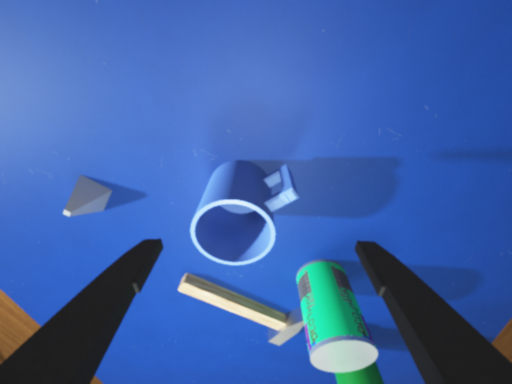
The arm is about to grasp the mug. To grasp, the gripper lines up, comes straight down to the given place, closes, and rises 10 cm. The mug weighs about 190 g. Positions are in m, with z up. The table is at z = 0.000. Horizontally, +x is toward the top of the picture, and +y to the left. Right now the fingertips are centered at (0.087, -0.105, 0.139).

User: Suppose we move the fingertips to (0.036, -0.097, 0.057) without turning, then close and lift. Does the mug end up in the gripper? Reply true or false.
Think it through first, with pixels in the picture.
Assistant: Open fingertips: (196, 223) and (305, 224)
Their height above the table: 0.057 m
Way in: clear.
The fingers overlap it by 0.027 m from their tips.
Width at the pads: 0.071 m
Once gripped, the pads press on it about 10° from head-on.
Weight: about 190 g
Center of mass: (242, 202), 0.013 m horizontally from the middle of where it's gripped
The pads can hold that.
Answer: true

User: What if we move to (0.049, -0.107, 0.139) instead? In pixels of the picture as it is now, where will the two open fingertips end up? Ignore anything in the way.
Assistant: (179, 285) and (346, 287)

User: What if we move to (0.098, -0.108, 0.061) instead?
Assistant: (198, 168) and (327, 169)

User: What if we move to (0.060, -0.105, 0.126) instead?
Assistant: (178, 258) and (339, 260)

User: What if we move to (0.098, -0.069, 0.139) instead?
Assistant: (92, 226) and (292, 228)
